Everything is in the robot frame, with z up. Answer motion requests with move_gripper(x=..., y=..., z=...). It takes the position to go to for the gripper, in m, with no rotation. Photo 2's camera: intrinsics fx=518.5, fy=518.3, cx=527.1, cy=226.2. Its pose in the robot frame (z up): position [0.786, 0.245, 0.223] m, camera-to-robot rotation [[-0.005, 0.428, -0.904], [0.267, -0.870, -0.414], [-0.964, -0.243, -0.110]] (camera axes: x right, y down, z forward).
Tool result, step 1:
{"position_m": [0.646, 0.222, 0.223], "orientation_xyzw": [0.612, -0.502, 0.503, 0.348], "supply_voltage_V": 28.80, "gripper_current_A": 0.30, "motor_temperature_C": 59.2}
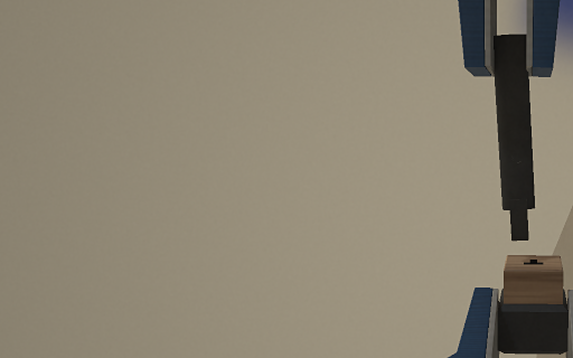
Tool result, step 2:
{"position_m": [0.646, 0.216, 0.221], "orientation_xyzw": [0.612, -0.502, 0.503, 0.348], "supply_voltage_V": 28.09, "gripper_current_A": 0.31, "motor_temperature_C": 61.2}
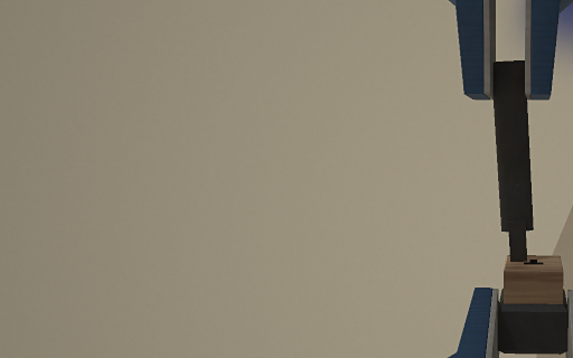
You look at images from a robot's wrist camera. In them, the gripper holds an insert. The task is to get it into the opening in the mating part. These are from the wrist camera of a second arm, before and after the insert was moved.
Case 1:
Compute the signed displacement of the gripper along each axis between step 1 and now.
[0.000, -0.006, -0.002]
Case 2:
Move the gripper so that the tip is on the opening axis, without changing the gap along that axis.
move_gripper(x=0.647, y=0.217, z=0.217)
